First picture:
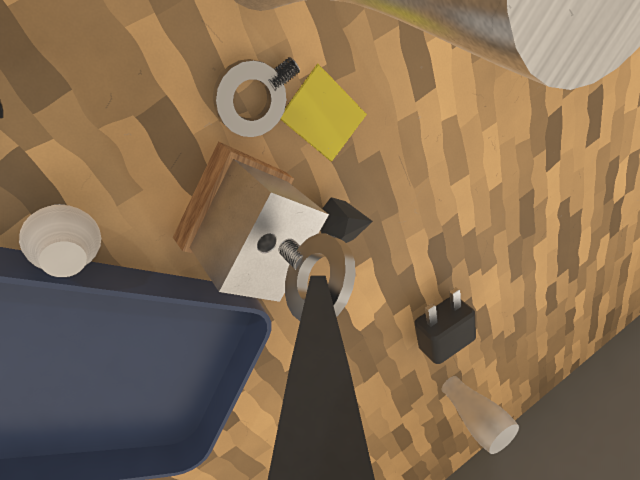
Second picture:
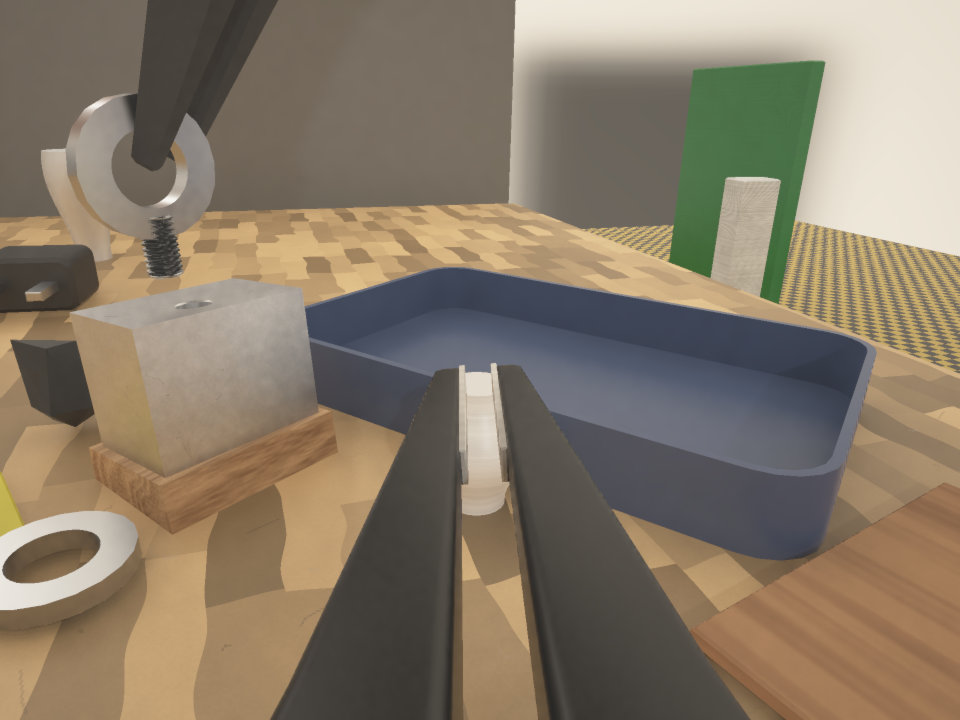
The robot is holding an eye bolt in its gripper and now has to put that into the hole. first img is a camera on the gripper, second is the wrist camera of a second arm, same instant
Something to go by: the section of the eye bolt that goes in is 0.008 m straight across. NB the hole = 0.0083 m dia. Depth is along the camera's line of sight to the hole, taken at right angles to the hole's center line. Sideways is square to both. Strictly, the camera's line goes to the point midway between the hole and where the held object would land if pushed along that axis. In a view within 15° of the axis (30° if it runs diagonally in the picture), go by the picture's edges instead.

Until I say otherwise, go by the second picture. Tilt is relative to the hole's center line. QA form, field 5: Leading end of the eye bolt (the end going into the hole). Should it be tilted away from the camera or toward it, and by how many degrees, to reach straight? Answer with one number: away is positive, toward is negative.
-5°

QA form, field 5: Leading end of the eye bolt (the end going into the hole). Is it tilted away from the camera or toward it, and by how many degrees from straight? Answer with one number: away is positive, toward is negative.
5°
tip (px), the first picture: x=287, y=247
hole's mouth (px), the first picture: x=267, y=243
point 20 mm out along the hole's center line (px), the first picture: x=292, y=270
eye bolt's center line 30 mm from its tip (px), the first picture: x=327, y=287
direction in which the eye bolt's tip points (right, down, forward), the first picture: [-0.49, -0.44, 0.76]
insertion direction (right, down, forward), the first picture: [-0.53, -0.49, 0.69]
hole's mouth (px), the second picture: x=193, y=304
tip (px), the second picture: x=166, y=274
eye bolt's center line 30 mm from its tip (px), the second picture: x=140, y=139
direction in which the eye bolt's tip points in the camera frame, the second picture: [0.00, 0.92, 0.40]
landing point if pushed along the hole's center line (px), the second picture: x=172, y=305
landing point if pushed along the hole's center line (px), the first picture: x=278, y=237

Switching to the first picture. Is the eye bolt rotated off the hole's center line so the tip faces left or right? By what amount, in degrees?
0 degrees
